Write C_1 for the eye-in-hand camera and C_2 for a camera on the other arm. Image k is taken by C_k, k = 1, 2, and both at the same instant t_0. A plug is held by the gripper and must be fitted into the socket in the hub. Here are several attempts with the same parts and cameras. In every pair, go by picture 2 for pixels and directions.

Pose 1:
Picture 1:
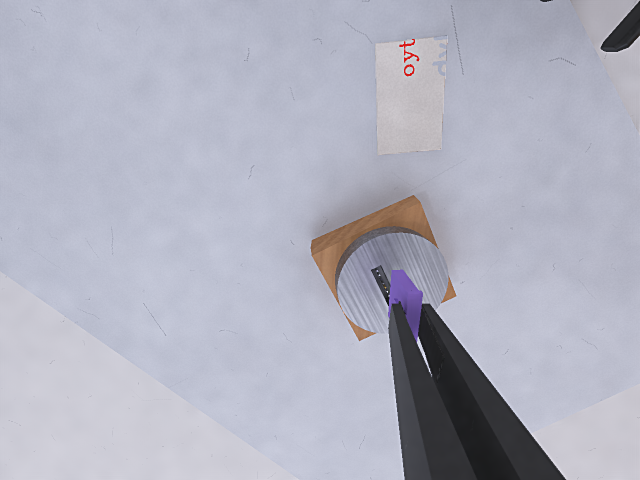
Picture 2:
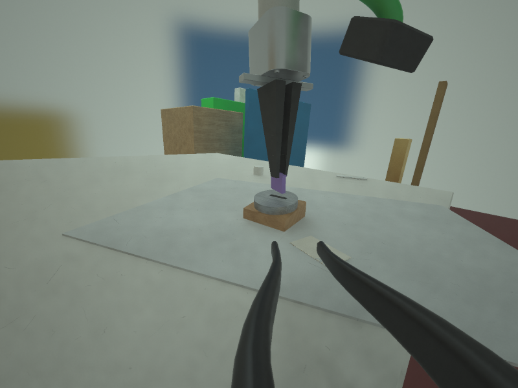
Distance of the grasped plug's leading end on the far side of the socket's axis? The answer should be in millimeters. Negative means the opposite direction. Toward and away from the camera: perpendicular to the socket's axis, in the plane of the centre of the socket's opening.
-2.5
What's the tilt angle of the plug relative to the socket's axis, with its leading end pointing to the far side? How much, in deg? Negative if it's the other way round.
0
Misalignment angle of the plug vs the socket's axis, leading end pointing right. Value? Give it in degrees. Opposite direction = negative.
0
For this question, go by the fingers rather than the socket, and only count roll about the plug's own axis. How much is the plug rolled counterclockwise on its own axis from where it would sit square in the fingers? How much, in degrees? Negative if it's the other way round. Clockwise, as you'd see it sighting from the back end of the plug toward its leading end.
0
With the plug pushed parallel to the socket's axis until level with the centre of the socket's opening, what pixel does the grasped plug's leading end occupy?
(277, 197)
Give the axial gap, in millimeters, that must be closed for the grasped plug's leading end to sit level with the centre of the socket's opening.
9.0 mm

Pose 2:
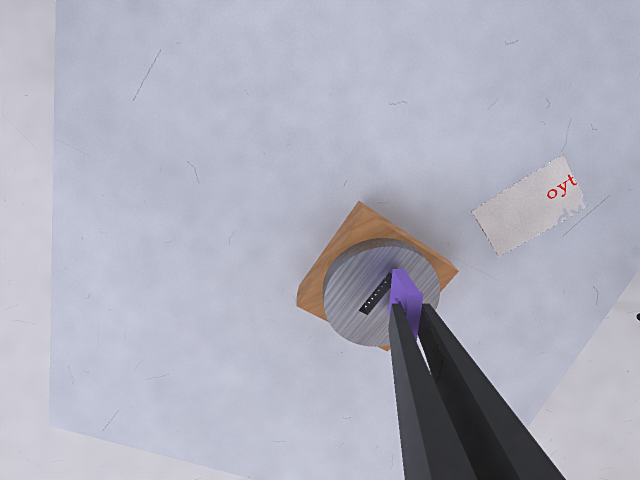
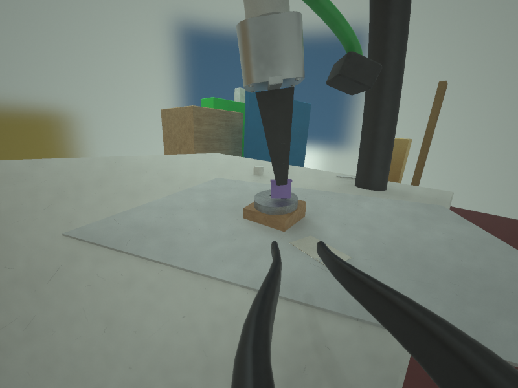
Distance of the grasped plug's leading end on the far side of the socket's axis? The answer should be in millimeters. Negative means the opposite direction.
-7.0
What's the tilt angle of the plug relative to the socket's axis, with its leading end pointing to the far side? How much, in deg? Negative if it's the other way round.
0
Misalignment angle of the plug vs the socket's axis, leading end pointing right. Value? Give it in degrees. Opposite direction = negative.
0
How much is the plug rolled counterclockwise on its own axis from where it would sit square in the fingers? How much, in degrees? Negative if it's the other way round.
0
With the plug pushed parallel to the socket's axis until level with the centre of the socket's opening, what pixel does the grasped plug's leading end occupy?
(280, 199)
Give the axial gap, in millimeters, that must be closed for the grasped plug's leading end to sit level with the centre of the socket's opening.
2.2 mm

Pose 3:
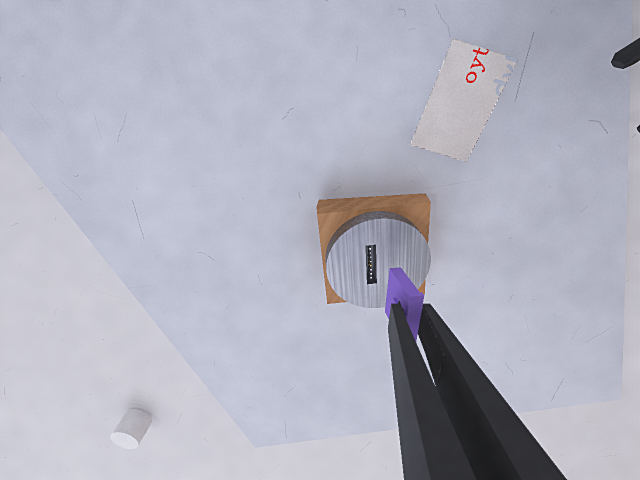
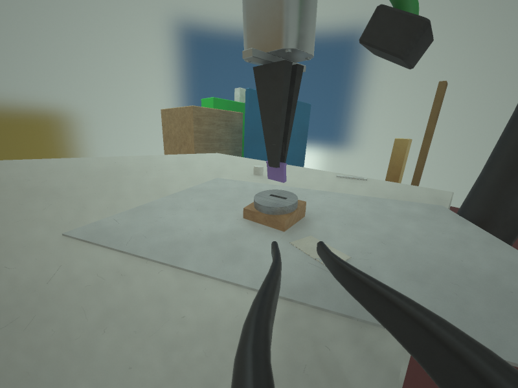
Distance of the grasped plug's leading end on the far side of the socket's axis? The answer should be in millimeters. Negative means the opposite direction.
-4.9
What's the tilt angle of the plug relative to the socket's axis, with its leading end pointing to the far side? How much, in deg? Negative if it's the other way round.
6
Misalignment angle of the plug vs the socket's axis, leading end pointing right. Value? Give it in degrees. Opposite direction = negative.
3
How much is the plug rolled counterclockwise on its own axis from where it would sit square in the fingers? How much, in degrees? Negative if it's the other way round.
0
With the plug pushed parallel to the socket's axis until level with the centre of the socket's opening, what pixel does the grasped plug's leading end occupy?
(276, 198)
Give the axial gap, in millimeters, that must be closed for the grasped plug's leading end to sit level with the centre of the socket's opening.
23.1 mm
